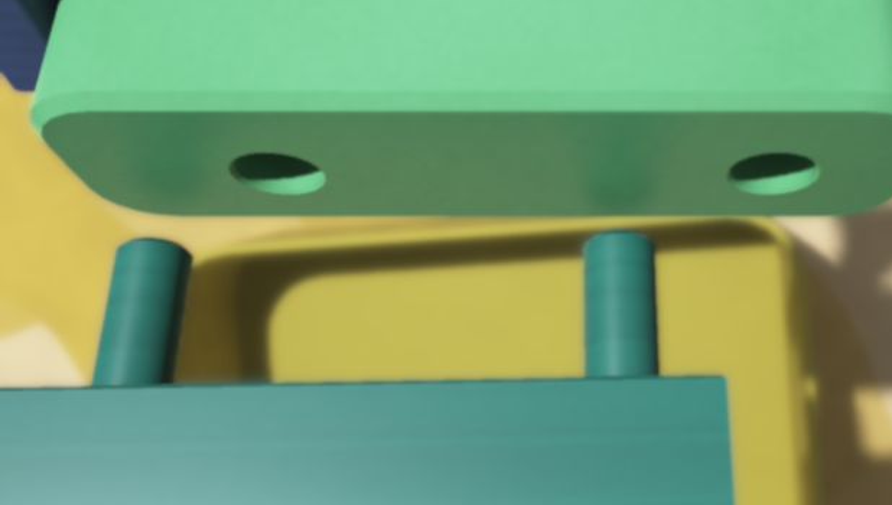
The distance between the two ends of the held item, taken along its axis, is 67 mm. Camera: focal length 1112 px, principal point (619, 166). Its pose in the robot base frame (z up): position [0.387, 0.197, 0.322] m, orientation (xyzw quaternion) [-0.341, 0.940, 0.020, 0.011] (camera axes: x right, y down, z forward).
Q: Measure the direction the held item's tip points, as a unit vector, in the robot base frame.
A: [0.60, -0.66, -0.46]
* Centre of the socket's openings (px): (525, 174)
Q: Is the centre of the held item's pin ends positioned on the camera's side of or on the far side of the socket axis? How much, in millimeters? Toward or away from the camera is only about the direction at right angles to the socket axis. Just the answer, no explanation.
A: 10.2 mm to the far side
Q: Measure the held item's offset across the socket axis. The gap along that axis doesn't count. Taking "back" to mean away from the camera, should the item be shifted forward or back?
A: forward
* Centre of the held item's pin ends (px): (388, 244)
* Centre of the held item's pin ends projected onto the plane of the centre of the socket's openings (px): (391, 219)
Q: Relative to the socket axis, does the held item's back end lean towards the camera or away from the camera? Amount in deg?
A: 1° away
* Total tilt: 2°
